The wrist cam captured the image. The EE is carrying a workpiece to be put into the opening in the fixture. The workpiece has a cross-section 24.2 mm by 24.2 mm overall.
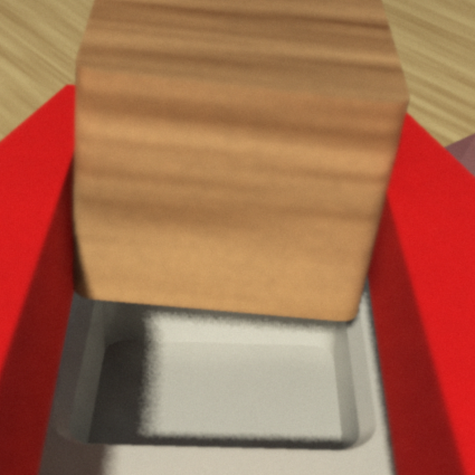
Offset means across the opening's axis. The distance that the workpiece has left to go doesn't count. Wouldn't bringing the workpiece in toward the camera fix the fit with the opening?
Yes

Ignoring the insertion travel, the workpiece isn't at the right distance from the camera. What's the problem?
It's too far from the camera.

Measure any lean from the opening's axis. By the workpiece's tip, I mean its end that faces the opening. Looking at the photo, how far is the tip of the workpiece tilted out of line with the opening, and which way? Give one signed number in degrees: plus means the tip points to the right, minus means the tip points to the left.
-5°

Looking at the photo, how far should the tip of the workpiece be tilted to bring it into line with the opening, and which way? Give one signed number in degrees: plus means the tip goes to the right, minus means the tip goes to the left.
5°
